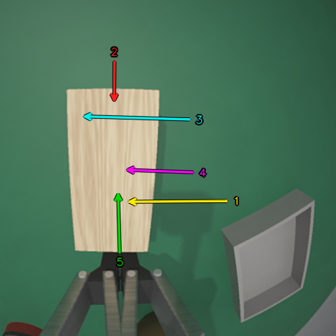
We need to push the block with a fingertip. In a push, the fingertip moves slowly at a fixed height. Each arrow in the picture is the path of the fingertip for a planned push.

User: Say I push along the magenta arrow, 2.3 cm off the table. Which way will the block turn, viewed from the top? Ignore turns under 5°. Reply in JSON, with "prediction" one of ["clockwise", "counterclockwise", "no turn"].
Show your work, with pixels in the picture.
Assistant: The push goes from [192, 172] to [127, 169].
In the picture, it goes mostly left.
The center of mass is at [112, 168].
The push's line passes through the center of mass.
Pushing left, through the center of mass, slides it with almost no turn.
Answer: {"prediction": "no turn"}
